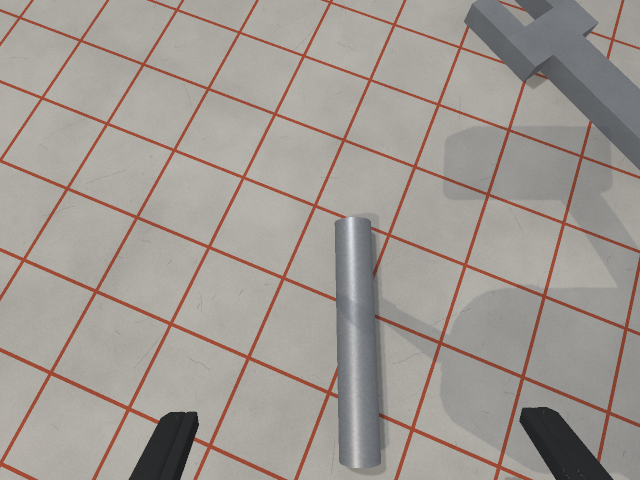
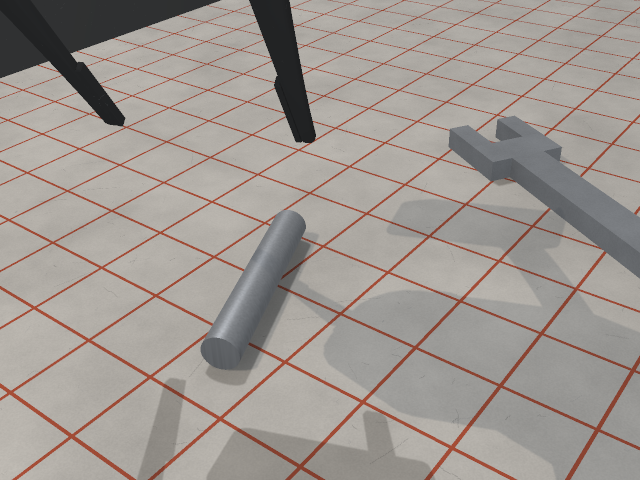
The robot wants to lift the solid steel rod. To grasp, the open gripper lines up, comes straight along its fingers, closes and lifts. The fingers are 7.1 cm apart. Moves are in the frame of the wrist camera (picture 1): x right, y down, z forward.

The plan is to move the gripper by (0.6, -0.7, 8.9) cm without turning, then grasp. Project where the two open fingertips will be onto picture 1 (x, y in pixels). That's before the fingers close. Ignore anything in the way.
(274, 312) and (432, 310)

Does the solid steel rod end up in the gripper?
Yes

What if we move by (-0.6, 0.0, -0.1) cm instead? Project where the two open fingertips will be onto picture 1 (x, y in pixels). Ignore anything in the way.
(170, 418) and (493, 414)

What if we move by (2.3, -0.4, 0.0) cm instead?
(302, 399) and (622, 395)

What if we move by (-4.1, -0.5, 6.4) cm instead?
(144, 328) and (329, 327)

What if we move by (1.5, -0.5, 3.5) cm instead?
(282, 348) and (509, 346)

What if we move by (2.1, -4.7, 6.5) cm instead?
(304, 218) and (486, 217)

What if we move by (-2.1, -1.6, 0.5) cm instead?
(117, 337) and (421, 334)
